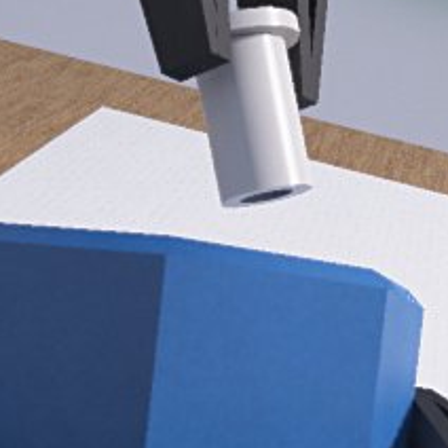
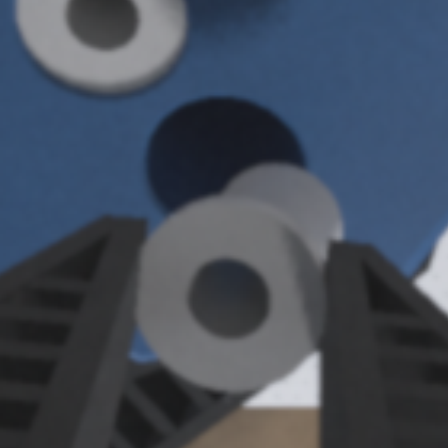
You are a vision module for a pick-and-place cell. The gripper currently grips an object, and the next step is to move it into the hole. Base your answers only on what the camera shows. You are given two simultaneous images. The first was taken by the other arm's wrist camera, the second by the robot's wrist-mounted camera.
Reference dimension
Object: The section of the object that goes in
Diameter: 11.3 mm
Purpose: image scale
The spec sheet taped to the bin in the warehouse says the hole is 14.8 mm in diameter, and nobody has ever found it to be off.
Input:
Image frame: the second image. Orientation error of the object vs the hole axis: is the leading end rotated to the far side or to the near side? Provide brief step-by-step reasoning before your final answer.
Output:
Leading end at (278, 226)
20 mm back along its center line: (228, 298)
If it were straight, that would be at (265, 362)
The difference has a component of 52.1 px to the near side
At about 10.54 px/mm, that's 52.1 / 10.54 = 4.9 mm
Its tail end leans asin(4.9 / 20) = 14° that way, so its leading end points to the far side
=> far side
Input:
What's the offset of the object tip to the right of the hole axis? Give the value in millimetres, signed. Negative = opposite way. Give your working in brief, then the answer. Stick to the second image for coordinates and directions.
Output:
Leading end at (278, 226), hole at (224, 169)
Gap along the axis ≈ 9.5 mm
Pushed straight in, it lands at (284, 171)
Its miss has a component of 59.3 px right
Scale that way ≈ 10.9 px/mm
Offset = 59.3 / 10.9 = 5.4 mm
=> 5.4
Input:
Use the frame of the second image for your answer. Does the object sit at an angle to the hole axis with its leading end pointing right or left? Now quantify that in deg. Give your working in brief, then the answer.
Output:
Leading end at (278, 226)
20 mm back along its center line: (228, 298)
If it were straight, that would be at (265, 362)
The difference has a component of 44.7 px left
At about 13.03 px/mm, that's 44.7 / 13.03 = 3.4 mm
Its tail end leans asin(3.4 / 20) = 10° that way, so its leading end points right
=> right, 10 degrees
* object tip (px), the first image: (266, 196)
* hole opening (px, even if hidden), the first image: (233, 268)
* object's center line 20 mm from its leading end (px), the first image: (234, 32)
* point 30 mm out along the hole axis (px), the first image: (261, 10)
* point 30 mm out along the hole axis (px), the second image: (194, 363)
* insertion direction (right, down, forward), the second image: [-0.02, -0.55, 0.83]
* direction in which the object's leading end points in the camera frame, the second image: [0.11, -0.30, 0.95]
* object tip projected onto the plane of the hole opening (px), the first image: (258, 274)
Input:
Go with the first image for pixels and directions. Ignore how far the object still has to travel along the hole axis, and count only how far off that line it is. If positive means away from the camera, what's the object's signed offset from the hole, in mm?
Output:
+4.6 mm
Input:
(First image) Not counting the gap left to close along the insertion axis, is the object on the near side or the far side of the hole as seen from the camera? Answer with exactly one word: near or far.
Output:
far
